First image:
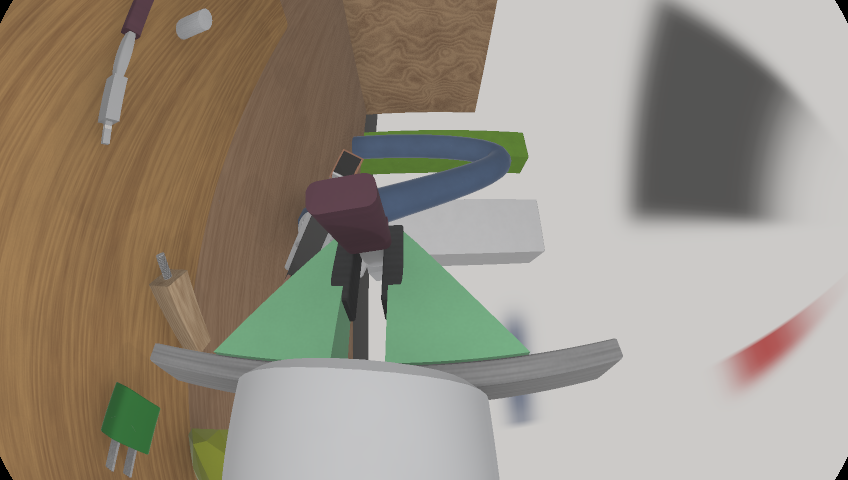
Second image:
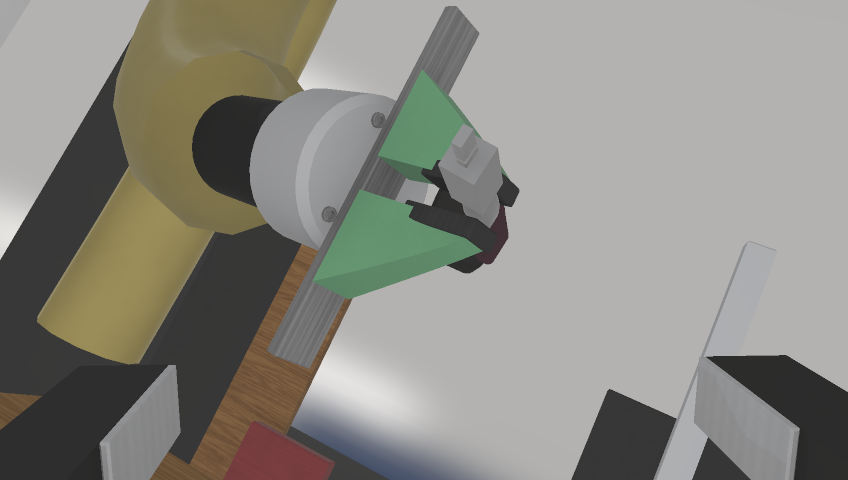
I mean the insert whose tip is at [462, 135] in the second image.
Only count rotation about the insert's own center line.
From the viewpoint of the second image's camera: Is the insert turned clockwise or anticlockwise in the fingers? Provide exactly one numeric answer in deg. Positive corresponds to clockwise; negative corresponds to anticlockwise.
7

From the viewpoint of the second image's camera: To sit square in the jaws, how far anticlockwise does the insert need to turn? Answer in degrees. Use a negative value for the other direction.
7

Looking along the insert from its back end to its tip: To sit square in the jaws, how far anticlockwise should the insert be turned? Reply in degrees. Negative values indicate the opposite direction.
-7

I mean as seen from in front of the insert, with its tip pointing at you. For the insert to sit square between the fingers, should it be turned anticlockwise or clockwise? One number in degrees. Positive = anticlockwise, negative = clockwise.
7
